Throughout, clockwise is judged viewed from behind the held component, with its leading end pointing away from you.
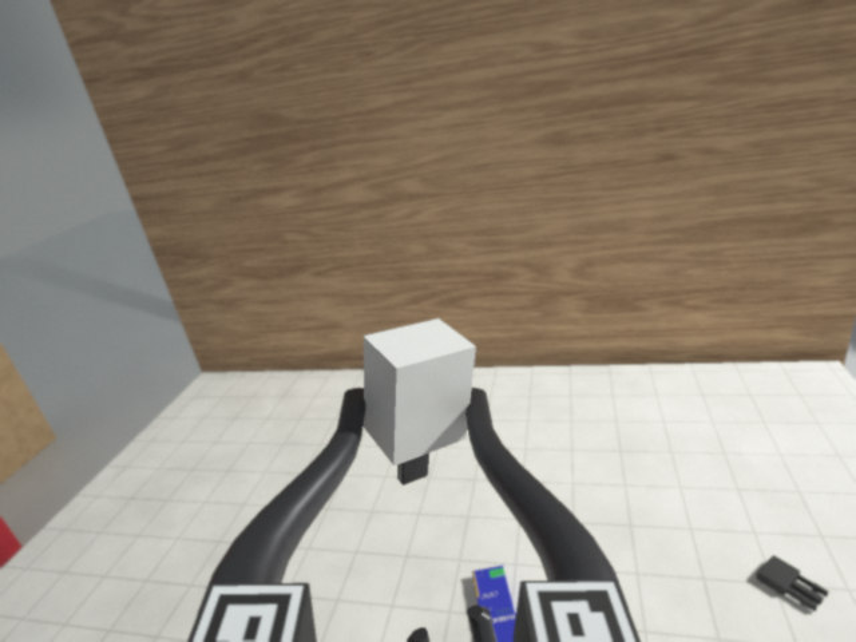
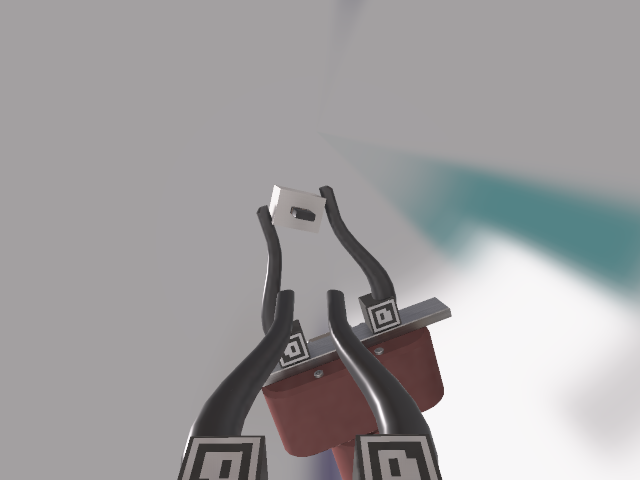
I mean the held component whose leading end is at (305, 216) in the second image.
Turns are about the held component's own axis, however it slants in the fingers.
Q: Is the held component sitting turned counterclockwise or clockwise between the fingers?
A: counterclockwise
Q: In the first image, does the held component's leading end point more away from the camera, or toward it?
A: away
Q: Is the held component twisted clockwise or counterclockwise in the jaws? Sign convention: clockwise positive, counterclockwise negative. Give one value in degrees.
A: -31
